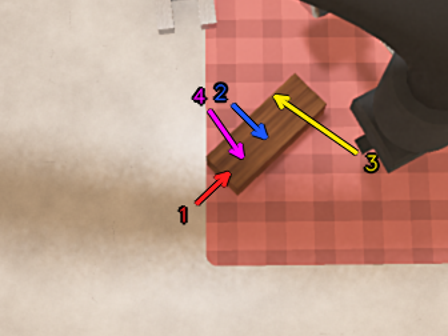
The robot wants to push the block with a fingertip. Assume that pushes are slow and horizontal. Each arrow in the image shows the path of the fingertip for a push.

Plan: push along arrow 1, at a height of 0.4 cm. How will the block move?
It slides along with almost no turn.
